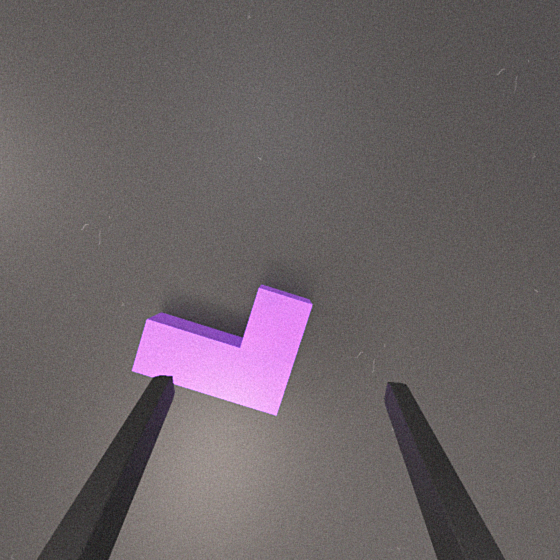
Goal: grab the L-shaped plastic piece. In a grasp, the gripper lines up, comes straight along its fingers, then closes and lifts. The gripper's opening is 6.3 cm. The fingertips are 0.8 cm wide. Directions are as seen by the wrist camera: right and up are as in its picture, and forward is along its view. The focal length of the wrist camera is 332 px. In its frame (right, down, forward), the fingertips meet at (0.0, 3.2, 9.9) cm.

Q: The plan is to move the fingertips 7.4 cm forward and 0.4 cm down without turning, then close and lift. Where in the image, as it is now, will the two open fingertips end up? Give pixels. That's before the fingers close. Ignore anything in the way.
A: (218, 347) and (339, 350)

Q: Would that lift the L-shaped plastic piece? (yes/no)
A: no
